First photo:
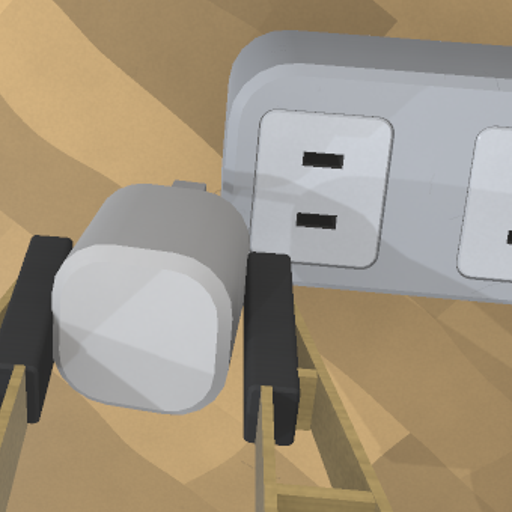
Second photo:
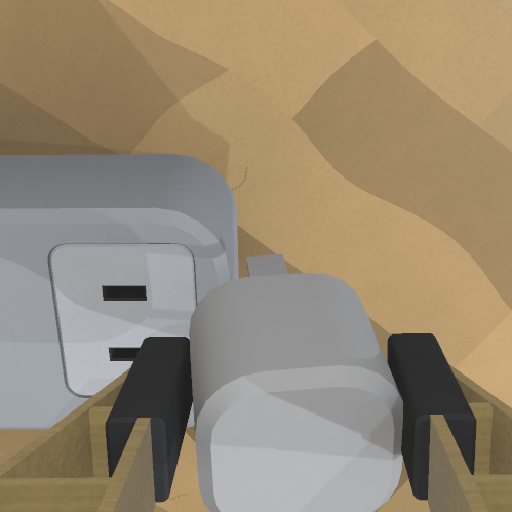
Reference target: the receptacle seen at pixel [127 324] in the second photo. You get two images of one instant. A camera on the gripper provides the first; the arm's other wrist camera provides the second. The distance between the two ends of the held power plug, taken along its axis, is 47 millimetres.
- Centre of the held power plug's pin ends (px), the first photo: x=188, y=214
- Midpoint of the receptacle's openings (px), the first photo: x=319, y=190
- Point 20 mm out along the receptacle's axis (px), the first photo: x=330, y=236
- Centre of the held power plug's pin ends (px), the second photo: x=265, y=290
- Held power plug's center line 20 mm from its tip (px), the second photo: x=278, y=351
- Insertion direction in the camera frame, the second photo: [0.02, -0.46, 0.89]
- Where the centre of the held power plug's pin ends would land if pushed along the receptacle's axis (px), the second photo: x=265, y=289
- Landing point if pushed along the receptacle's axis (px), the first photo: x=188, y=213
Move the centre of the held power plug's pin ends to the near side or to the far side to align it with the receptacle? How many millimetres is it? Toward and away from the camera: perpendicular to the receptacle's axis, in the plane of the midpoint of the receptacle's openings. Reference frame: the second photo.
11.9 mm to the far side
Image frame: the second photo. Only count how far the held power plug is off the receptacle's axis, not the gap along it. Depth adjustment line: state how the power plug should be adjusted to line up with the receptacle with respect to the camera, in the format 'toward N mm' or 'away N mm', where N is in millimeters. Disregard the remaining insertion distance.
away 11.9 mm
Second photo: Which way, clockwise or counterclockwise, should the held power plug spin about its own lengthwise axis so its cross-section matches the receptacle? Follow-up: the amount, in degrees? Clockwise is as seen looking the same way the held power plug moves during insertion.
0.6° clockwise
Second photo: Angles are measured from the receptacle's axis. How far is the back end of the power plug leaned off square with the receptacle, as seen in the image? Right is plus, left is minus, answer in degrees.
7.1°
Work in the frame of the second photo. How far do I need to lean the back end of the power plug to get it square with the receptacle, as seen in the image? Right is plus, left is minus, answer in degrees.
-7.1°
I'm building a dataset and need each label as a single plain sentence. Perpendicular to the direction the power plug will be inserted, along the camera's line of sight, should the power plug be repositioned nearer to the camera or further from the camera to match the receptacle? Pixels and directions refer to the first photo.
It should be repositioned nearer to the camera.
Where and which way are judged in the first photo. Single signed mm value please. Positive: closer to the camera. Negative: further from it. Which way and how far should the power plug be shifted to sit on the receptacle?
3.5
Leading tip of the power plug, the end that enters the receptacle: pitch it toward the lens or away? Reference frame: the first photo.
Toward the lens
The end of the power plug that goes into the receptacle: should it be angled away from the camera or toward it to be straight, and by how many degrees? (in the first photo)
Toward the camera, 2.1°
